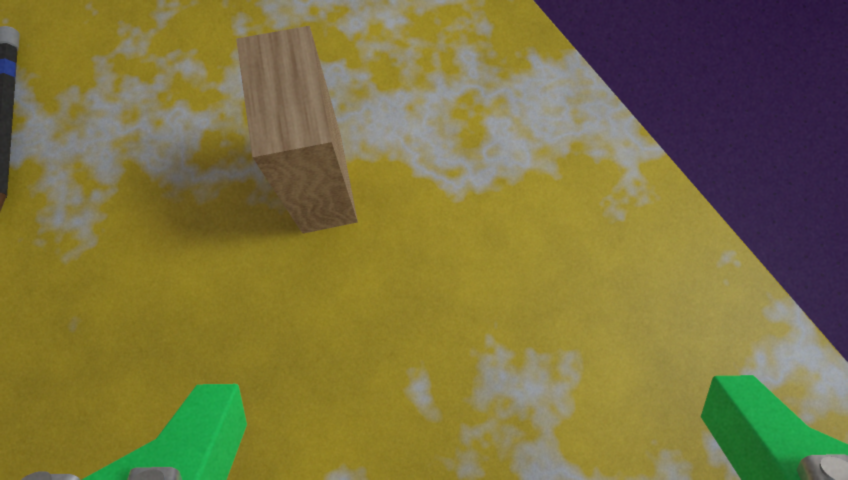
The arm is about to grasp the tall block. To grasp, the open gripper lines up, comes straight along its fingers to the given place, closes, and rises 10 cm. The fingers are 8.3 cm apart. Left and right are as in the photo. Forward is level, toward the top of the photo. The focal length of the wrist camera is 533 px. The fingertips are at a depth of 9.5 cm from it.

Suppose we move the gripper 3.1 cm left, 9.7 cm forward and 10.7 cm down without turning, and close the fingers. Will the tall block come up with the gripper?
No.

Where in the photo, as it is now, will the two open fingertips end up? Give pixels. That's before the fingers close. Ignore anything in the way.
(273, 169) and (468, 166)

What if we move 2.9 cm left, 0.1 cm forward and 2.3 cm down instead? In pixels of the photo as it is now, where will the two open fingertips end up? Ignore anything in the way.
(145, 403) and (522, 396)

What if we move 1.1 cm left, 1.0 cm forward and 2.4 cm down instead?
(234, 362) and (599, 356)

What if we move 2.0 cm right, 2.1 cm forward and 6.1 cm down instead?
(381, 334) and (658, 330)
